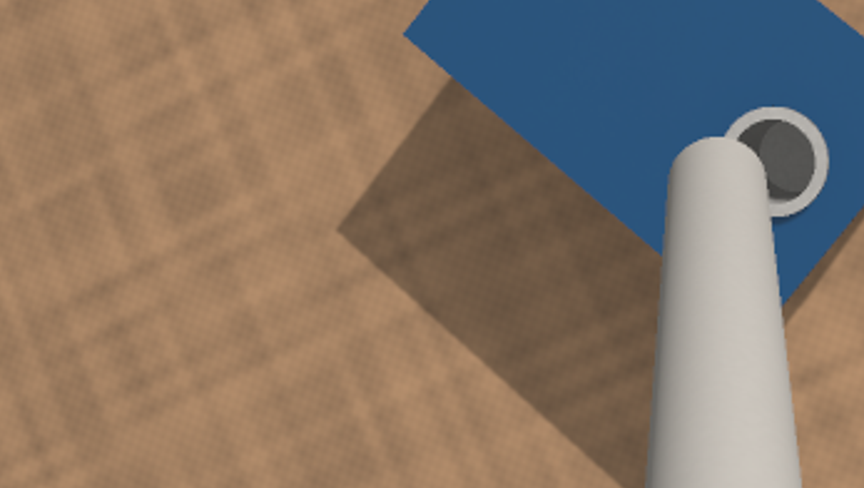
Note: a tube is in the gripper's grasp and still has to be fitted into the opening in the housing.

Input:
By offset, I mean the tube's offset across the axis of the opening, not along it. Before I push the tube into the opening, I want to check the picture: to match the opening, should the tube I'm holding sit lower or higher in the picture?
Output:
higher

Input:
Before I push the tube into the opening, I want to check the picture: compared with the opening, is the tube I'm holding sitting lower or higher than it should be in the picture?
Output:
lower

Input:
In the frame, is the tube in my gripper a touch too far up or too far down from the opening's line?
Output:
down

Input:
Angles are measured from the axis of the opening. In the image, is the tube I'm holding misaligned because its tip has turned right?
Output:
No

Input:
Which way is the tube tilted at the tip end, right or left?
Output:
Left

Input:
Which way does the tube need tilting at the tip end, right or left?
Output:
Right

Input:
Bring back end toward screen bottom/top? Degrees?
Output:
Toward screen top, 18°

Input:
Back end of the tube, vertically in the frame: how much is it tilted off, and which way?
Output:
18°, down

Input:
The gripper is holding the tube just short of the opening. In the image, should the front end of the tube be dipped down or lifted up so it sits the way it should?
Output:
down

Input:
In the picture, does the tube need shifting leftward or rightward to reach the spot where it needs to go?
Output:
It needs shifting rightward.

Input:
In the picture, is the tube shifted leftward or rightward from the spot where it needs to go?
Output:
It's shifted leftward.
